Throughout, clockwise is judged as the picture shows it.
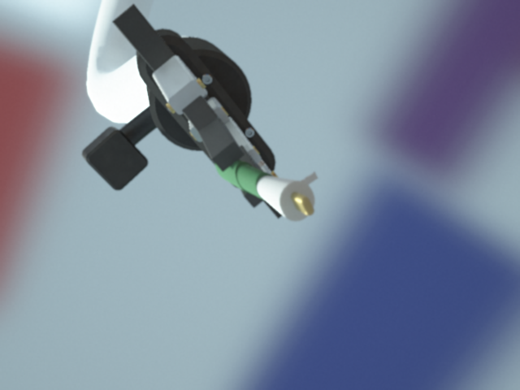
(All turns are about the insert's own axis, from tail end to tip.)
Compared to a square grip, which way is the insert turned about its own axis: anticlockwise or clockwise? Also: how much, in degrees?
clockwise, 11°
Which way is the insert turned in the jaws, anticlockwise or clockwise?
clockwise
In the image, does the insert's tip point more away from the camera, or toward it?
toward
